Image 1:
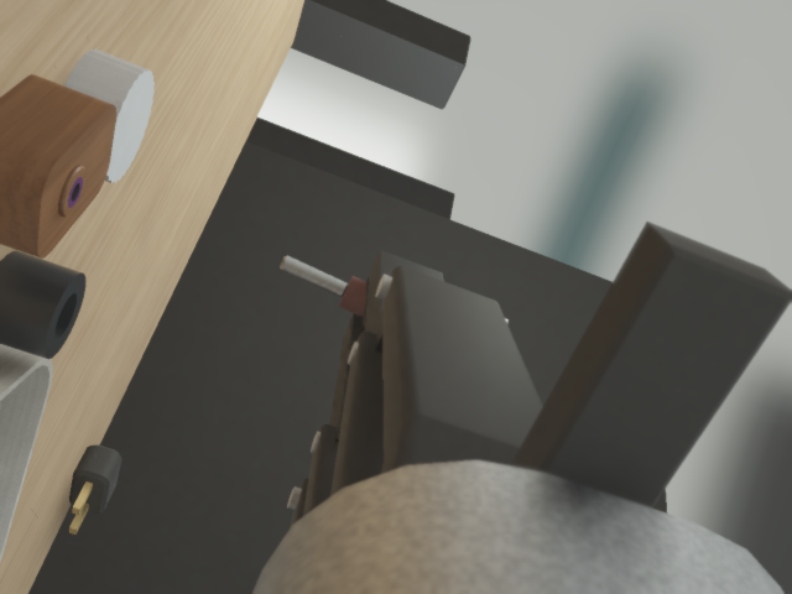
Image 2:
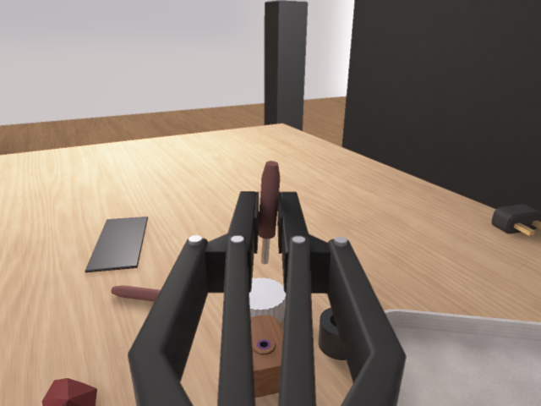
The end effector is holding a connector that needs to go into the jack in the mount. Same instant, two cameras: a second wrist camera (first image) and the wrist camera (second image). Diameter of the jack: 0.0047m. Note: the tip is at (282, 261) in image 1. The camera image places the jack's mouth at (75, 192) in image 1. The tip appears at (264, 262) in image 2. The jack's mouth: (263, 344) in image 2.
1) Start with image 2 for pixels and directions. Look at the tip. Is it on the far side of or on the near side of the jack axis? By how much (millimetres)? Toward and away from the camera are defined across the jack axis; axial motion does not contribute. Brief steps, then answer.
Image 2: tip at (264, 262), jack at (263, 344)
Image 1: tip at (282, 261), jack at (75, 192)
Let g be the gap along the axis, d the offset away from image 2's camera, and s the offset to the right in image 2
s ≈ 0.1 mm
In image 2 it looks 40.0 mm out along the axis: 0.72 g + 0.69 d = 40.0
In image 1 it looks 51.0 mm out along the axis: 0.96 g + 0.25 d + 0.11 s = 51.0
Solving: g = 52.2 mm, d = 3.5 mm
Answer: Far side, 3.5 mm
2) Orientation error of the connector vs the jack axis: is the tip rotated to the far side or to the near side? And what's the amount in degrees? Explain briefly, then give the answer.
If it were straight, the connector would be seen about 57° from end-on
It's seen about 52° from end-on
Its rear end leans 57 - 52 = 5° to the near side, so its tip points to the far side
Answer: Far side, 5 deg
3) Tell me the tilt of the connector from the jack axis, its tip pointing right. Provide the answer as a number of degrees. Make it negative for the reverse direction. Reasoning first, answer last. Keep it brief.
Tip at (264, 262)
50 mm back along its center line: (271, 176)
If it were straight, that would be at (264, 172)
The difference has a component of 6.2 px right
At about 2.15 px/mm, that's 6.2 / 2.15 = 2.9 mm
Its rear end leans asin(2.9 / 50) = 3° that way, so its tip points left
Answer: -3
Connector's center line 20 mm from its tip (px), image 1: (352, 294)
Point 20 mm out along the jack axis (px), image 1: (156, 221)
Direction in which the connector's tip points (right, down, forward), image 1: [-0.90, -0.42, -0.09]
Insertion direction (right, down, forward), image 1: [-0.93, -0.34, -0.15]
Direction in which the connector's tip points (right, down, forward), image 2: [-0.07, 0.87, 0.49]
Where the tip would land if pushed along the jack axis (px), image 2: (264, 340)
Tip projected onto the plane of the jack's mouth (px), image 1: (80, 188)
